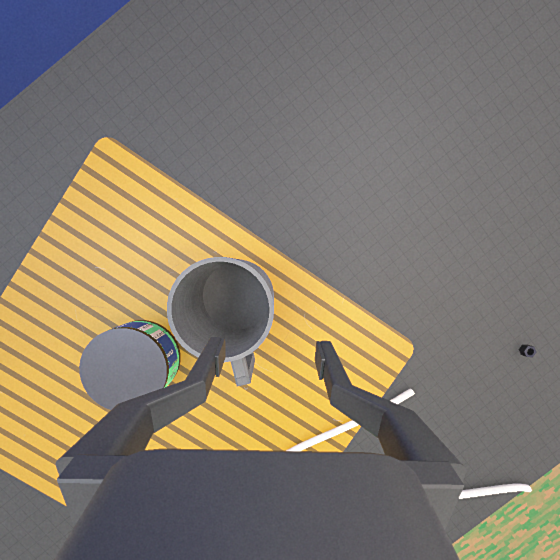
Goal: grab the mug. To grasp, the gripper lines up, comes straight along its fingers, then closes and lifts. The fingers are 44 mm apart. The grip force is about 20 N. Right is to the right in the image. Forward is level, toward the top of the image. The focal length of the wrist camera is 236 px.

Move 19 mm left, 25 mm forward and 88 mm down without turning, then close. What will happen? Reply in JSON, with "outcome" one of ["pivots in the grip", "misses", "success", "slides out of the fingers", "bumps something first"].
{"outcome": "success"}
